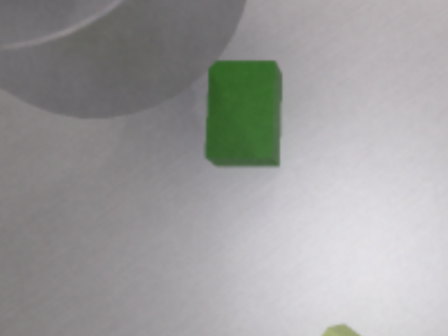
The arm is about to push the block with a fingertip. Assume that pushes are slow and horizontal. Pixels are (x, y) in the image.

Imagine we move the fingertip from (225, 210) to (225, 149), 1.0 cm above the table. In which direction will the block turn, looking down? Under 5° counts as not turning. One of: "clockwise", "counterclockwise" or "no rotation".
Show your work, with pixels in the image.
In the image, it goes mostly up.
The center of mass is at (245, 114).
The push's line passes left of the center of mass.
Pushing up, left of the center of mass, turns it clockwise.
Answer: clockwise
